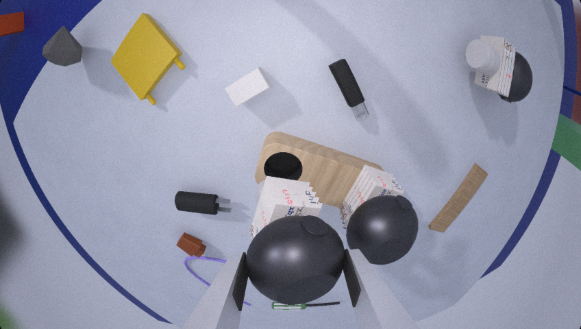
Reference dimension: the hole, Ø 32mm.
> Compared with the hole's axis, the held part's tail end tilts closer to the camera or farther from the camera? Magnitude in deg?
2° closer

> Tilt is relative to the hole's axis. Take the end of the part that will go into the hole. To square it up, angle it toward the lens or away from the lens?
Toward the lens

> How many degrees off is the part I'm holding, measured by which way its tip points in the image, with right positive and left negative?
-14°

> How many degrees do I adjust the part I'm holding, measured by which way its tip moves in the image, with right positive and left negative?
14°

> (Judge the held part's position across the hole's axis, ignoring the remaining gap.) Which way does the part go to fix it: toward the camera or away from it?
Toward the camera, 18 mm.
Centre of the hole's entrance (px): (283, 169)
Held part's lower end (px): (272, 191)
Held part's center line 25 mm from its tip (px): (278, 210)
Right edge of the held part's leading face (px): (288, 190)
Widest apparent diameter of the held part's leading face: 33 px
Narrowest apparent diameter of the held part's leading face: 27 px
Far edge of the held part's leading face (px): (271, 204)
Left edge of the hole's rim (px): (263, 168)
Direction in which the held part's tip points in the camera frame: [-0.26, -0.46, 0.85]
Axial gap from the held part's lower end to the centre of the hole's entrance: 8 mm
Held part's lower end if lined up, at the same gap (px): (283, 174)
